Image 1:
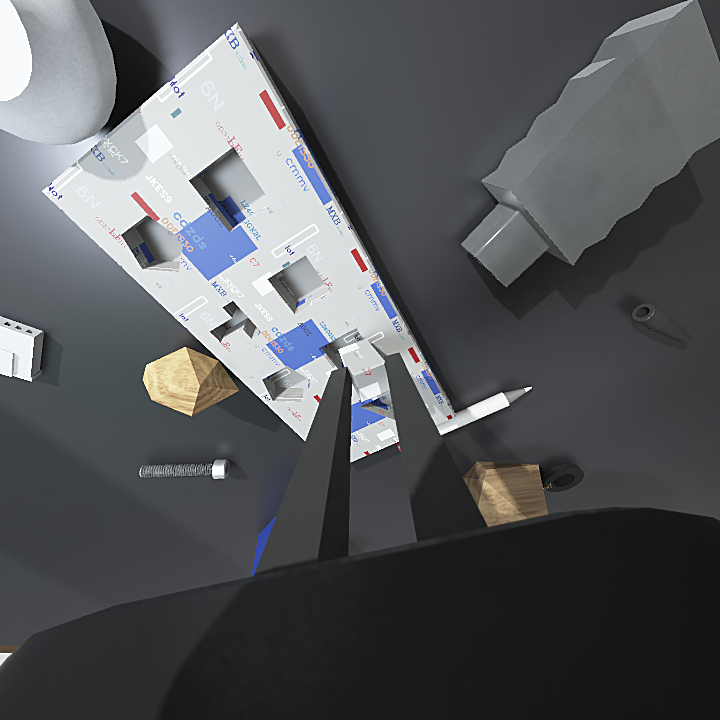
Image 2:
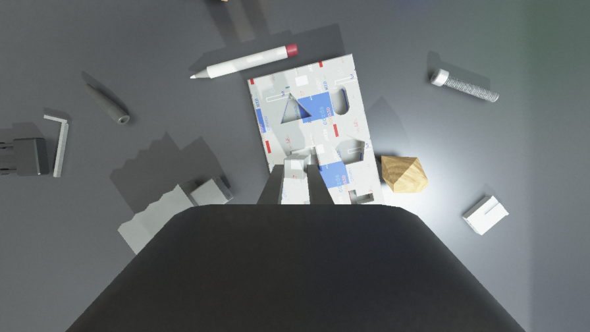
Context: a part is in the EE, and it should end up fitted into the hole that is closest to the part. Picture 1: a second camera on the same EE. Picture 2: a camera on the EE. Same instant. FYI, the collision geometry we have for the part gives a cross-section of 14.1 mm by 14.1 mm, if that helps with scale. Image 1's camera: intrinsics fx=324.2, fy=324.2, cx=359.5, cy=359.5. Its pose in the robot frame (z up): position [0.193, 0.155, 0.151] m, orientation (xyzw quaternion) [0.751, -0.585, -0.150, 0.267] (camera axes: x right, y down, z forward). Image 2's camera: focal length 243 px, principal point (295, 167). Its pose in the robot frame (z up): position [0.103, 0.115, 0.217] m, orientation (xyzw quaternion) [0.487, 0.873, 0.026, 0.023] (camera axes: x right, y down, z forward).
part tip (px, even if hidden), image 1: (356, 356)
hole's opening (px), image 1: (349, 354)
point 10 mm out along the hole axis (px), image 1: (350, 366)
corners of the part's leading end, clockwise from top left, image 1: (340, 349), (364, 340), (371, 362), (347, 371)
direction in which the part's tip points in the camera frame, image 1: [-0.26, -0.39, 0.88]
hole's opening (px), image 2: (306, 161)
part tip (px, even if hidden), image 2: (301, 162)
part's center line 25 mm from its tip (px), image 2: (294, 168)
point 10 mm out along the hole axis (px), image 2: (306, 161)
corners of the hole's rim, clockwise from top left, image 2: (291, 151), (315, 146), (320, 170), (297, 175)
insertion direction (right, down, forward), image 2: [0.01, -0.07, 1.00]
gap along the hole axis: 5 mm
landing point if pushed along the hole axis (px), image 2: (301, 162)
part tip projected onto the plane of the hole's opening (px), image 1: (355, 350)

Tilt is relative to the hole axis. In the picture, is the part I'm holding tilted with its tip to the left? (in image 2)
No

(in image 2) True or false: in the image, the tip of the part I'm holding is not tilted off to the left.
True

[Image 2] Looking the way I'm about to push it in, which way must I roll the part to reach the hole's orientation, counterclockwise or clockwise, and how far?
Counterclockwise, 15°.

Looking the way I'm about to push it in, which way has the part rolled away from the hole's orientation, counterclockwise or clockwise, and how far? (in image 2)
Clockwise, 15°.

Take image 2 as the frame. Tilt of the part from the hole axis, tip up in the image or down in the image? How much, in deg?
up, 8°

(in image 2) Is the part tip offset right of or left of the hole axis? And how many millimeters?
left, 3 mm
